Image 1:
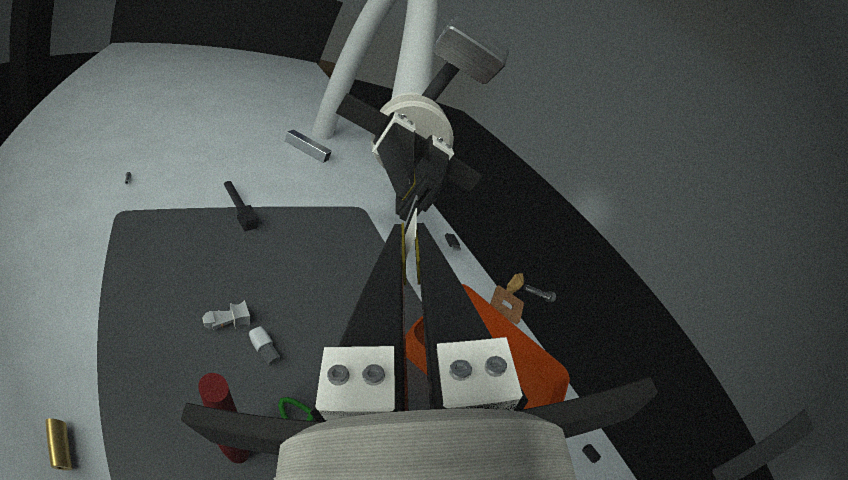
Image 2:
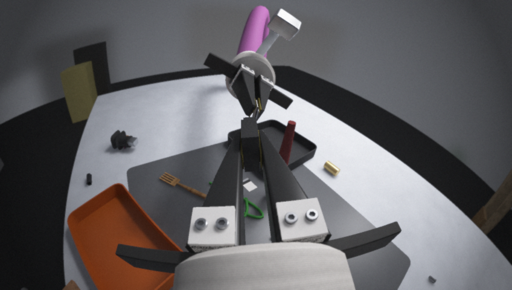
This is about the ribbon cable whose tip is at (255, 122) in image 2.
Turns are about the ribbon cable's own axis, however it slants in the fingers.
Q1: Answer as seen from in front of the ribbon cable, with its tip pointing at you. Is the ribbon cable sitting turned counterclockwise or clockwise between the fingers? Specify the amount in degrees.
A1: counterclockwise, 19 degrees
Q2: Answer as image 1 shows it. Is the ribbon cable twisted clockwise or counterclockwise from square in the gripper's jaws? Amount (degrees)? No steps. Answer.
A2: clockwise, 19 degrees
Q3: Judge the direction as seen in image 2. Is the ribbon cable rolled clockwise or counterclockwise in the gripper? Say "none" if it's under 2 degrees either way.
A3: counterclockwise
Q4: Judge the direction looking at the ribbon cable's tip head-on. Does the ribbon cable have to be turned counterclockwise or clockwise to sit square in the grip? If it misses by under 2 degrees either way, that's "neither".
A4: clockwise
